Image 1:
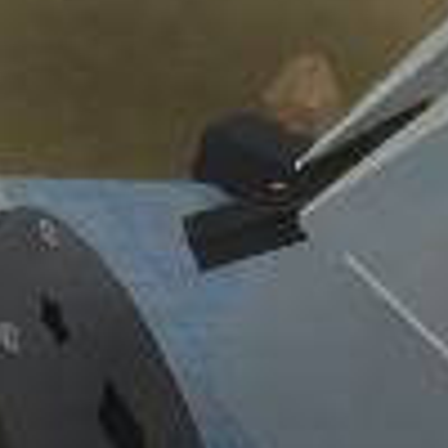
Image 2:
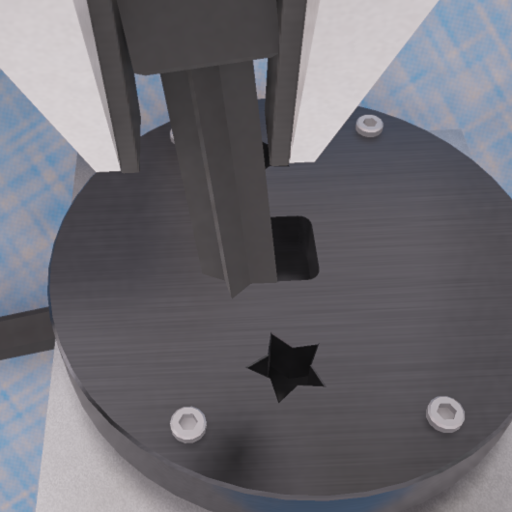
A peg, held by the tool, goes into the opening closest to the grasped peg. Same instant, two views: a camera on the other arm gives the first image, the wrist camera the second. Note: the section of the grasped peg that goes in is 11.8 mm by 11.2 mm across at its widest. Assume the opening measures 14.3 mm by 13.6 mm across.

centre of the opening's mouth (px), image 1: (54, 320)
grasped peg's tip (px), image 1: (192, 246)
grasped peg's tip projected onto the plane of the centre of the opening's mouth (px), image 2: (241, 368)
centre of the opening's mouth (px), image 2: (288, 365)
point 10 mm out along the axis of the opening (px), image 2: (291, 336)
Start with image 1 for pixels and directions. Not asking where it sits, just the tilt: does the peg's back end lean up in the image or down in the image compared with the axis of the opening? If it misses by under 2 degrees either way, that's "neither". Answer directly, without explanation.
down
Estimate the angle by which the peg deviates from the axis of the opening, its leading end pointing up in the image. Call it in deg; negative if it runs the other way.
4
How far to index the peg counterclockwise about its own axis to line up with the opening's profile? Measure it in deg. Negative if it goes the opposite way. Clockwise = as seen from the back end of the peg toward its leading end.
0
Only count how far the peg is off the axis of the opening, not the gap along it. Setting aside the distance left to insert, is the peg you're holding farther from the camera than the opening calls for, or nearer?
Farther
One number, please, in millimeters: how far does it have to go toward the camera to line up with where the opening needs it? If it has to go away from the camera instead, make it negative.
+8 mm
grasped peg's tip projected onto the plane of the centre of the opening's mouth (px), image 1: (61, 299)
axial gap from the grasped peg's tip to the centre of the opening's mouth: 30 mm
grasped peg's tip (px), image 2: (242, 269)
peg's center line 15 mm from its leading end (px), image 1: (266, 223)
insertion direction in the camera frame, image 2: [0.04, 0.63, 0.78]
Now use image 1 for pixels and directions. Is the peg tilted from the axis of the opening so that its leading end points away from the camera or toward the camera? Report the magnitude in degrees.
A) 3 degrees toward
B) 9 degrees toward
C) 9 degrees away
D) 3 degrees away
B
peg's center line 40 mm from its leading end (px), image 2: (204, 25)
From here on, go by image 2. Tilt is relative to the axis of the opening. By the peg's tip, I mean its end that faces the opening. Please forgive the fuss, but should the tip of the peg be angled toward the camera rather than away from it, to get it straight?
No
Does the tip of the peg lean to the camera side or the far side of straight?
It leans to the camera side, by 7°.
